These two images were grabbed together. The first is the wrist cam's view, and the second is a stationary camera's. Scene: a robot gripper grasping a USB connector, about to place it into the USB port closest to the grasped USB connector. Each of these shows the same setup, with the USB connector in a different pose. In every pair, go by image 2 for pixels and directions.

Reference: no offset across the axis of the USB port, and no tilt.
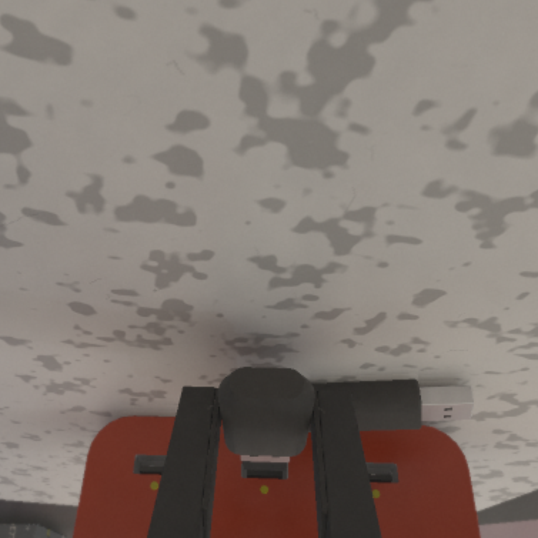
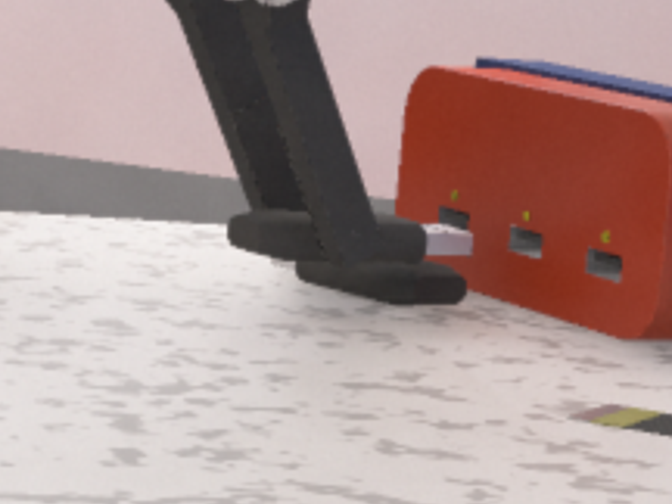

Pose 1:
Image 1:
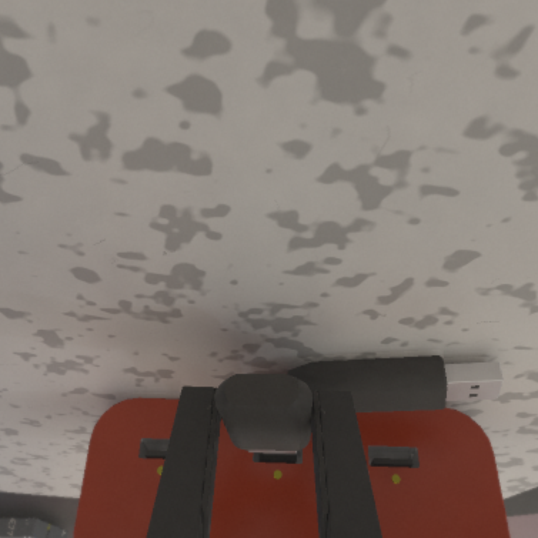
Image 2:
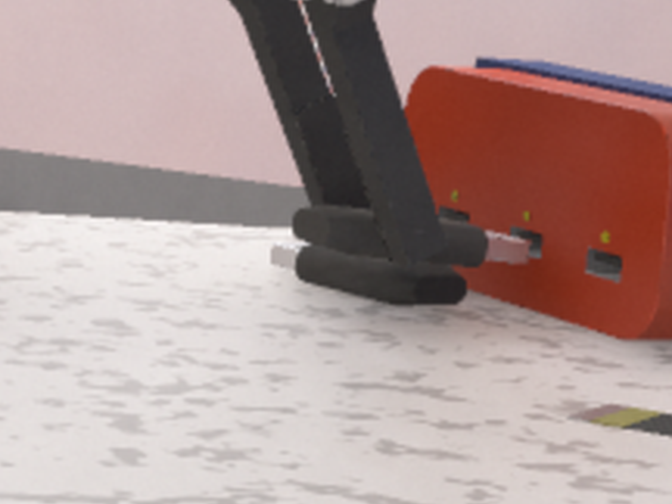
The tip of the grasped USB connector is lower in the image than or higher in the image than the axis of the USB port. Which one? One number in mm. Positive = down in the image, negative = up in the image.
1

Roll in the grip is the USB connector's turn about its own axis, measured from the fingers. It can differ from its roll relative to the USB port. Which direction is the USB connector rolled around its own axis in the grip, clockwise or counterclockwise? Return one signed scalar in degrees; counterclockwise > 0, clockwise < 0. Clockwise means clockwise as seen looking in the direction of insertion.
0

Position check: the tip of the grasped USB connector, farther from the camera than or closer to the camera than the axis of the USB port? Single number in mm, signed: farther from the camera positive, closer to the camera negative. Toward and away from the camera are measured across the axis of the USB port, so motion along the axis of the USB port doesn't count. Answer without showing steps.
-1

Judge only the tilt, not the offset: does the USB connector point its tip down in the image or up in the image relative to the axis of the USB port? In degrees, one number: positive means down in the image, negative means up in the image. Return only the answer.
4

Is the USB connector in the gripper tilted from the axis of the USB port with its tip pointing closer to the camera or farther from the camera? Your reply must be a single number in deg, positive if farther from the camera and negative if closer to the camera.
4
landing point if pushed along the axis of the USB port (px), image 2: (528, 248)

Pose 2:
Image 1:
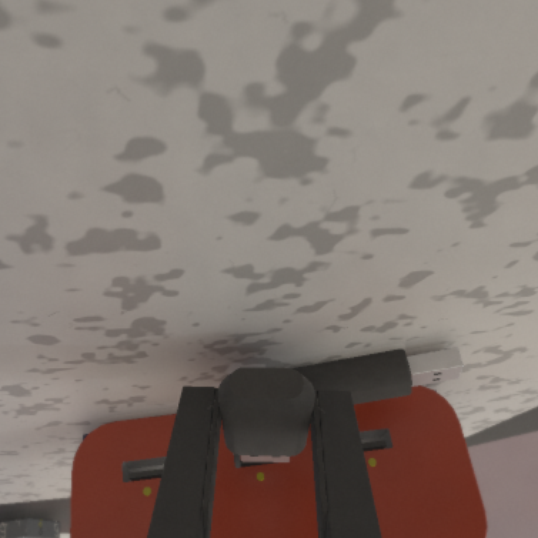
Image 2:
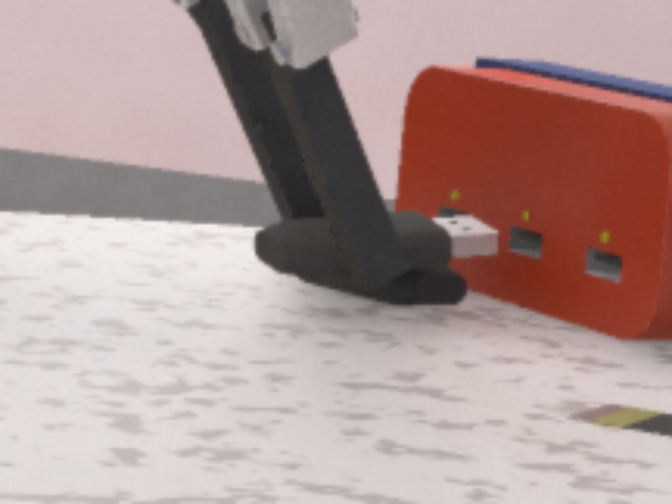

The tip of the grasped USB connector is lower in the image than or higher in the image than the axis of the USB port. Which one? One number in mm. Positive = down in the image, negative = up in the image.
-1

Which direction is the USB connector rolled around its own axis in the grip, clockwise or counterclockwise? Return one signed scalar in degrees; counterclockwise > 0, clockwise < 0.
1

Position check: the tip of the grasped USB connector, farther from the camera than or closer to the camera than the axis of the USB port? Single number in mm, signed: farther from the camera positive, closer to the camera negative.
2

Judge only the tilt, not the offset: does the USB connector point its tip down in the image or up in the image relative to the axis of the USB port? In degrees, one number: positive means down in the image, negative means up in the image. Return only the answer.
-5

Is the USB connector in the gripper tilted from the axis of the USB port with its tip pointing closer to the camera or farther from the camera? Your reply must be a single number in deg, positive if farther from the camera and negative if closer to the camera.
-1
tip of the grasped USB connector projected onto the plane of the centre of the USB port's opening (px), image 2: (521, 235)
